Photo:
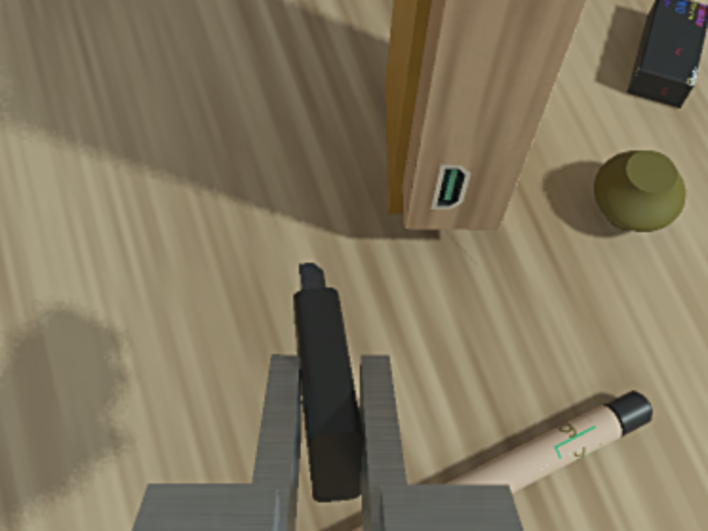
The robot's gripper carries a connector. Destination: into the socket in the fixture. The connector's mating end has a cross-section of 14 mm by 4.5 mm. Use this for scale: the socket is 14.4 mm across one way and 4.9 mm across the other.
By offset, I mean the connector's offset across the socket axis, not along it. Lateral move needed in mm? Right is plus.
29.0 mm
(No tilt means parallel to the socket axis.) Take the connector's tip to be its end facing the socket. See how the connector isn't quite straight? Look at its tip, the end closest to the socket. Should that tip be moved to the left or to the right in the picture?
Right
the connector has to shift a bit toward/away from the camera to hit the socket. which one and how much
away, 20.5 mm
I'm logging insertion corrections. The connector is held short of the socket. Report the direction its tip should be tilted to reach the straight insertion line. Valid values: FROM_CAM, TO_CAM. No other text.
TO_CAM
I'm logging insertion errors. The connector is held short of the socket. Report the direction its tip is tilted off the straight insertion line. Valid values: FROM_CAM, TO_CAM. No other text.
FROM_CAM
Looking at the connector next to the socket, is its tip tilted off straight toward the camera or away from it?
Its tip is tilted off away from the camera.
